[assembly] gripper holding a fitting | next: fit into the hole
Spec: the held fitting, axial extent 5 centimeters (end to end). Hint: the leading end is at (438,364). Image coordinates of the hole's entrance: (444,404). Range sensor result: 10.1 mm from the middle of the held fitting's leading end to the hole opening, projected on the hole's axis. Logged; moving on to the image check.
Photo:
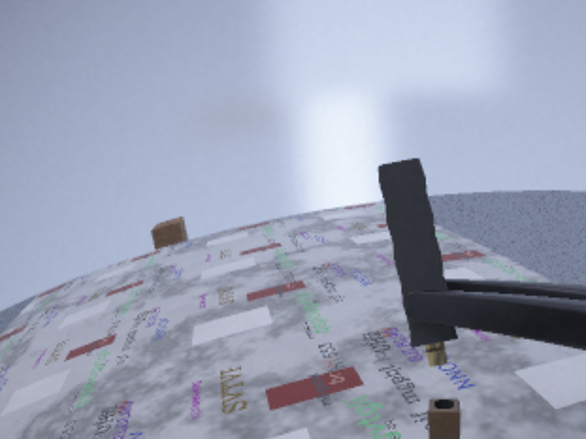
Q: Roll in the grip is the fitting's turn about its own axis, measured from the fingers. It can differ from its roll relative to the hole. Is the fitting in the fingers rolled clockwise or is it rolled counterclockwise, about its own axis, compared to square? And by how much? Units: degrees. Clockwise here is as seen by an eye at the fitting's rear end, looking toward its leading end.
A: Can't tell exactly from this view: somewhere between 21 deg clockwise and 8 deg counterclockwise. I'd look again from closer, or from another side.
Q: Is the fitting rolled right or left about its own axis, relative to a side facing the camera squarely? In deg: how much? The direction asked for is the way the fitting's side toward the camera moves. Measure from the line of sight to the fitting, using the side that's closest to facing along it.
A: Can't tell exactly from this view: somewhere between 11 deg left and 18 deg right. A closer look or another angle would help.
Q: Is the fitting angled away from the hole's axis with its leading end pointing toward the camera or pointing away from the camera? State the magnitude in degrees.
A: toward, 10 deg
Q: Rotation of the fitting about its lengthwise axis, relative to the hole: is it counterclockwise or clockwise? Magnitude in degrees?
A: Can't tell exactly from this view: probably between 10 deg clockwise and 18 deg counterclockwise. A closer look or another angle would help.
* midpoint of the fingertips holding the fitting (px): (409,297)
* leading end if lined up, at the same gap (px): (443,365)
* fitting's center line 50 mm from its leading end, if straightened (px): (436,161)
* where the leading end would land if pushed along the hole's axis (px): (438,404)
